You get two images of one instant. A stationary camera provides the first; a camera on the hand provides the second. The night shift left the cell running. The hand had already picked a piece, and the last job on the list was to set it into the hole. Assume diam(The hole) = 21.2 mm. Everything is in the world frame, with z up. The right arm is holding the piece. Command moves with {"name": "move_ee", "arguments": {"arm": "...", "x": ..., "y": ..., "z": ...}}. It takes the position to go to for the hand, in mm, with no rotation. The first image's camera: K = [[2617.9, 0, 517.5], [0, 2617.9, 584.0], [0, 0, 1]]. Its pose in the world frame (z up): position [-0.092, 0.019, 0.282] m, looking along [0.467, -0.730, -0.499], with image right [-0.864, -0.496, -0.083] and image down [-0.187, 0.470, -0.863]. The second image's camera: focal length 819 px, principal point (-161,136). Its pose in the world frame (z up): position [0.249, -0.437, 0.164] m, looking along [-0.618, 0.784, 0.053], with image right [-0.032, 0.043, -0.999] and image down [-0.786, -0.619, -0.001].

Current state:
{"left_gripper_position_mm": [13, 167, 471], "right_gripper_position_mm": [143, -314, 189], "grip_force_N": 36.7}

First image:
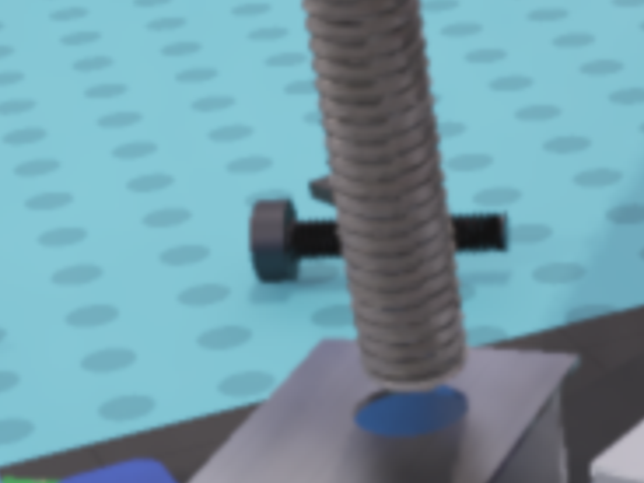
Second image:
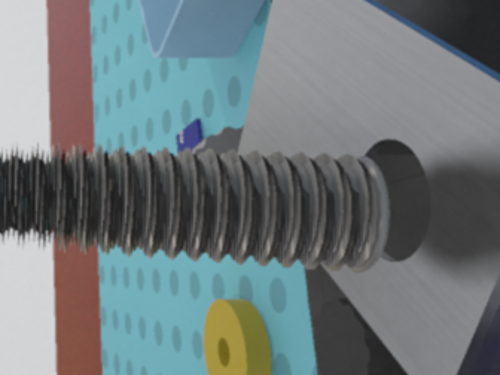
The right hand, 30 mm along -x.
{"name": "move_ee", "arguments": {"arm": "right", "x": 113, "y": -314, "z": 189}}
